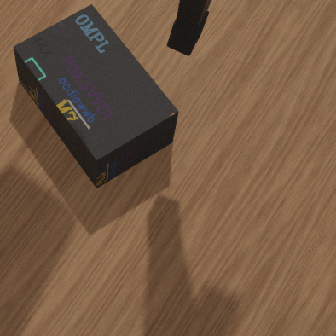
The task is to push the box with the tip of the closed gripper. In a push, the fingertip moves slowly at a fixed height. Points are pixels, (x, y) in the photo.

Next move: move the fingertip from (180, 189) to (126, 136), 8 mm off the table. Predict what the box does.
It slides along with almost no turn.
